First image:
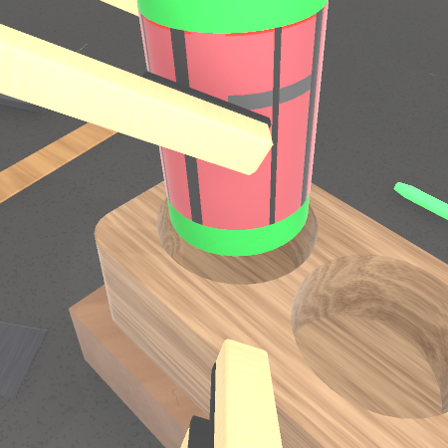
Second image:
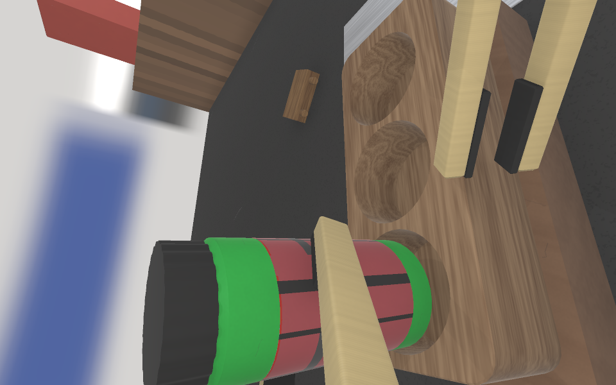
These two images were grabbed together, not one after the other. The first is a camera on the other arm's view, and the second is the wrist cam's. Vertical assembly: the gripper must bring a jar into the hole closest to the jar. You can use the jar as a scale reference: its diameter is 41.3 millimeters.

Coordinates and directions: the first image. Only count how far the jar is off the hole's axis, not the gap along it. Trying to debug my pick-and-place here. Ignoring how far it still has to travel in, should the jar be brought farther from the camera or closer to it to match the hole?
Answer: Closer

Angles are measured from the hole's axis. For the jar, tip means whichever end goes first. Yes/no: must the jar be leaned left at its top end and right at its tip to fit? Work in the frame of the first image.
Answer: no

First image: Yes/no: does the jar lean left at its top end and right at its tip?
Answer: yes

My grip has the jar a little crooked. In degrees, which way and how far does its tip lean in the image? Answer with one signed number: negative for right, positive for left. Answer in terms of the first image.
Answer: -4.9°

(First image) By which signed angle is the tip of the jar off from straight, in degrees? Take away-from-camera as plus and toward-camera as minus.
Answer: -2.8°
